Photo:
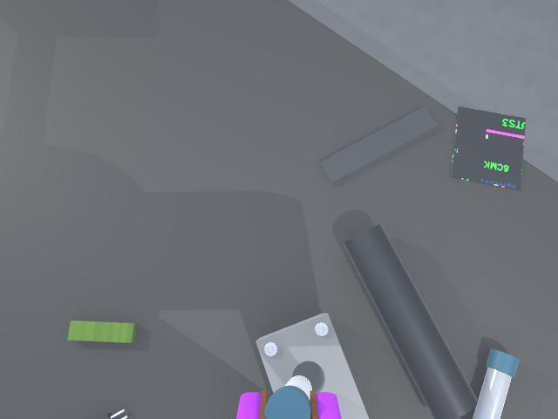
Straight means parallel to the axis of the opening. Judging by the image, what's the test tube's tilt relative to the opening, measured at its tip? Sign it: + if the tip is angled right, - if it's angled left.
5°
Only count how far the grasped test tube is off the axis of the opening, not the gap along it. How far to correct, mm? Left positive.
-4 mm
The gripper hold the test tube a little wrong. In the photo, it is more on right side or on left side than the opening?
Left side
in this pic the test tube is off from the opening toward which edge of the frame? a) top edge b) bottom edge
b
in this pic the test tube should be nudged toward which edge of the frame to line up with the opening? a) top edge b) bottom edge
a
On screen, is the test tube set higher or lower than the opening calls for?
lower
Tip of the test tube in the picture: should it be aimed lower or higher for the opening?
higher
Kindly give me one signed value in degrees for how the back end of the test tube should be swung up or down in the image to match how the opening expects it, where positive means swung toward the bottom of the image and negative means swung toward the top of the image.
+4°
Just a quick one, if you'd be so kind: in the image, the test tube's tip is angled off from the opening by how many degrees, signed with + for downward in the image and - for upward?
+4°
